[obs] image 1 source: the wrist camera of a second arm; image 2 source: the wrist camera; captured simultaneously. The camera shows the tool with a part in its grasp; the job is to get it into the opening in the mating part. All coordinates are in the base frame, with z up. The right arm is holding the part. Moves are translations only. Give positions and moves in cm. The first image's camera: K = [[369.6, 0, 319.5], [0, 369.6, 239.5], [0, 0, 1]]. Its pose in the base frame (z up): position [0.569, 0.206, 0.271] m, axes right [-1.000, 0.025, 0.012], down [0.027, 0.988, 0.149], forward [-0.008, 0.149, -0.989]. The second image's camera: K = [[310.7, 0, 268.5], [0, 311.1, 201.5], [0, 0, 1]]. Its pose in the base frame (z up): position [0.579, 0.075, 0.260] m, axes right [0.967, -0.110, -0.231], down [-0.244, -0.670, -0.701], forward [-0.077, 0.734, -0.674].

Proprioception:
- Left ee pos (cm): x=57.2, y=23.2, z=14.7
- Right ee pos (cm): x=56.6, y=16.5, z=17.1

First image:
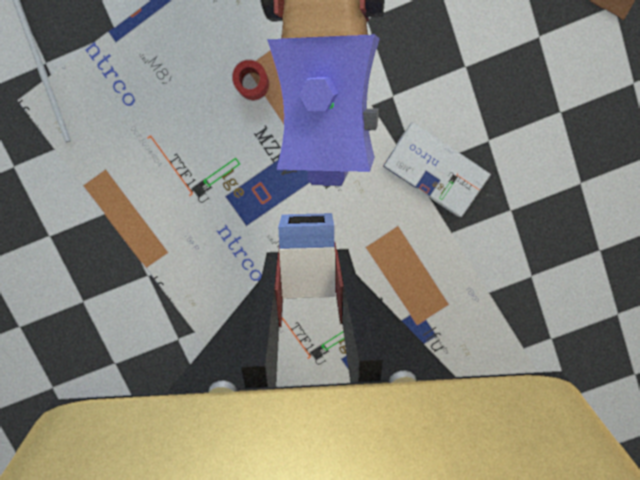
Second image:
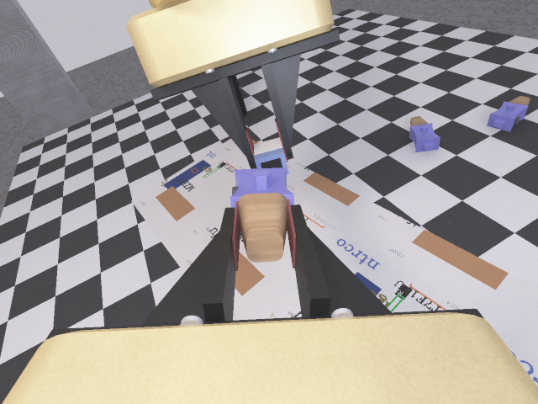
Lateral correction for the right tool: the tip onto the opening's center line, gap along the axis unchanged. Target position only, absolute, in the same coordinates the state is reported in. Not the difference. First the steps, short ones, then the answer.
Now at x=56.6, y=16.5, z=17.1
Move by x=0.7, y=0.0, z=0.0
x: 56.6 + 0.7 = 57.3
y: 16.5 + 0.0 = 16.5
z: 17.1 + 0.0 = 17.1
=> x=57.3, y=16.5, z=17.1
